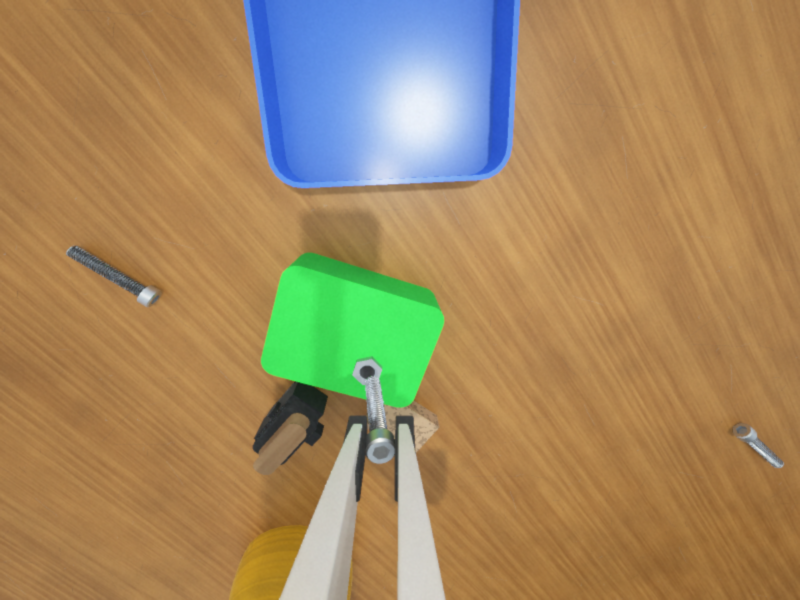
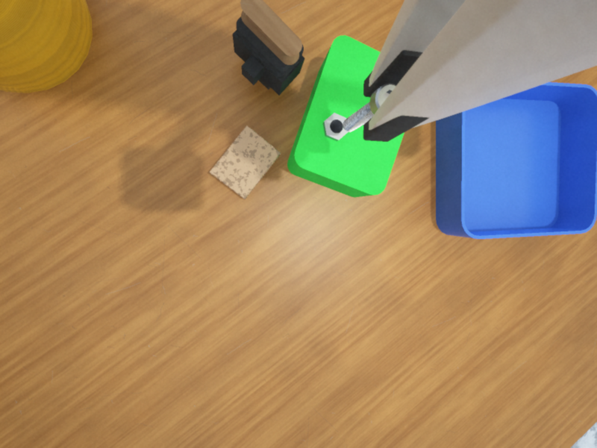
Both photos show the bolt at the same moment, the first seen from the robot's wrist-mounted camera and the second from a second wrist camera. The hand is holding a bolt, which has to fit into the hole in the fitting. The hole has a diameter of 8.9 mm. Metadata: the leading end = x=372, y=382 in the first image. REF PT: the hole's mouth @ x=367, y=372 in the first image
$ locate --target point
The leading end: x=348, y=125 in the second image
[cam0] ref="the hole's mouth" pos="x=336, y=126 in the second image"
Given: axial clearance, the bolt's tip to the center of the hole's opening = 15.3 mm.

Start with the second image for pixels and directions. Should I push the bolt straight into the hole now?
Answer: Not yet. Tilt the bolt's rear end 5° up in the image, pivoting on its leading end. Move the bolt 2.7 mm left and 3.6 mm up in the image. Then guide it straight in.
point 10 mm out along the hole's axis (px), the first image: x=366, y=381
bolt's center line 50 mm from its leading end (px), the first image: x=380, y=451
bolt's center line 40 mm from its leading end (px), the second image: x=378, y=106
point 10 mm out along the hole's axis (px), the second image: x=341, y=121
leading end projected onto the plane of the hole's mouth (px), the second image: x=340, y=132
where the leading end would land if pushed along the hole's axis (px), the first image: x=373, y=367
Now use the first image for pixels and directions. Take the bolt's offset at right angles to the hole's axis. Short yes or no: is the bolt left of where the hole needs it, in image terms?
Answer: No
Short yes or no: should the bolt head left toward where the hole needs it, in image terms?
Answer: Yes
